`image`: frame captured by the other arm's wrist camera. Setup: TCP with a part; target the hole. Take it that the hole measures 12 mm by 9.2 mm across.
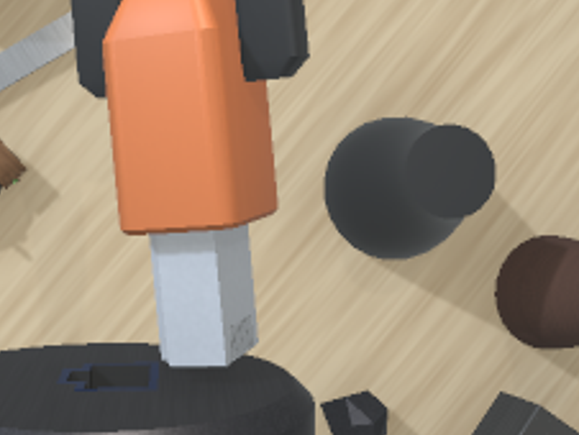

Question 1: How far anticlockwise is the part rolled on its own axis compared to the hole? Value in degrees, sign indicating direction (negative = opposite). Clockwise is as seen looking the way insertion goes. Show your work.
Across its tip, its midline runs from (179,357) to (252,355)
Matched to the hole, that would run from (176,360) to (254,352)
So it's rolled about 22° clockwise
Answer: -22
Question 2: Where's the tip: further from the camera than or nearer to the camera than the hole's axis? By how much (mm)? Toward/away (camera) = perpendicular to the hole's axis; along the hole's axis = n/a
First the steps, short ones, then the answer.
Tip at (215,356), hole at (118,376)
Gap along the axis ≈ 2.2 mm
Pushed straight in, it lands at (215,375)
Its miss has a component of 0.9 px nearer to the camera
Scale that way ≈ 1.98 px/mm
Offset = 0.9 / 1.98 = 0.5 mm
Answer: nearer, 0.5 mm
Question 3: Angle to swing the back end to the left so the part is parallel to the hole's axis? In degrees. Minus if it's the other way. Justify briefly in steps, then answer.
Tip at (215,356)
30 mm back along its center line: (189,88)
If it were straight, that would be at (212,87)
The difference has a component of 22.8 px to the left
At about 9.09 px/mm, that's 22.8 / 9.09 = 2.5 mm
Its back end leans asin(2.5 / 30) = 5° that way, so its tip points to the right
Answer: -5
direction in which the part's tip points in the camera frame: [0.10, 0.99, 0.06]
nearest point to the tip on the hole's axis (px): (118,356)
